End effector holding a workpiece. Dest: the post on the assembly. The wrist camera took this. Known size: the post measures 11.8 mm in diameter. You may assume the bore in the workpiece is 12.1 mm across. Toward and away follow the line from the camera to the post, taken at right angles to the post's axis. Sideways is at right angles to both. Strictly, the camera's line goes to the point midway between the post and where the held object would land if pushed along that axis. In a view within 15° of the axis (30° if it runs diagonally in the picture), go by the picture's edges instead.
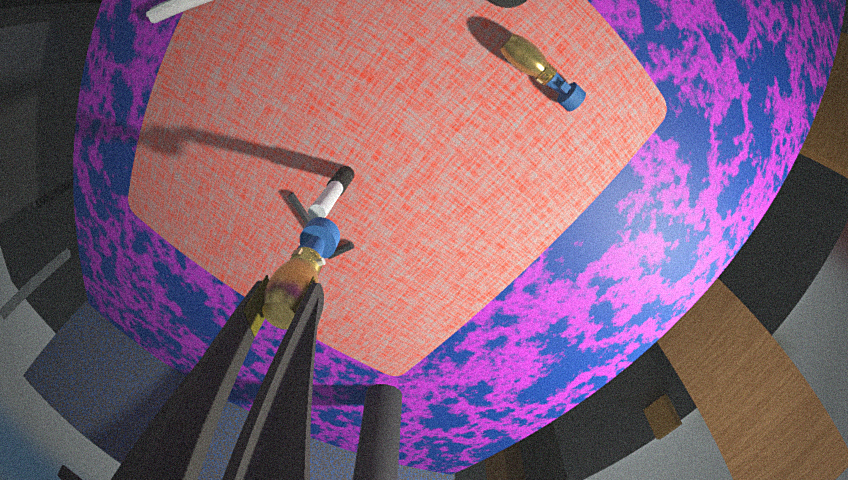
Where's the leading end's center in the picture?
(322, 233)
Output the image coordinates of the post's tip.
(316, 213)
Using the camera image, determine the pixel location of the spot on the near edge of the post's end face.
(321, 206)
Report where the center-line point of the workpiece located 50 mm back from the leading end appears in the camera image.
(295, 282)
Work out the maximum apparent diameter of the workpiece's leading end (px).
37 px
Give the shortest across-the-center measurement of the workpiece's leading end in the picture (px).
31 px
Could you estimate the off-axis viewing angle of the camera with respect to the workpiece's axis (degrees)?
34°
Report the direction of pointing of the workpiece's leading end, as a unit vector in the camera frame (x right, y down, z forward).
[0.00, -0.50, 0.87]
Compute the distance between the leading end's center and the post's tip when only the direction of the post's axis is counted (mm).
6.2 mm
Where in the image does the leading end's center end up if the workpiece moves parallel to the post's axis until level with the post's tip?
(325, 229)
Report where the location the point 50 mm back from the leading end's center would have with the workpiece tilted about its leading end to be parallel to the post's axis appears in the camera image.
(295, 281)
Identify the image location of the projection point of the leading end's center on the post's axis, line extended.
(313, 217)
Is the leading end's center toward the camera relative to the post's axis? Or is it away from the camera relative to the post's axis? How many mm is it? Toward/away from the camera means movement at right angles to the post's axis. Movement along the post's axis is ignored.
away, 6.2 mm
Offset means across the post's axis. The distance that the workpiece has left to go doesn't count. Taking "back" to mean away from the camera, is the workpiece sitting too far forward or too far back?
too far back
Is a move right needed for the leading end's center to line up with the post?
no
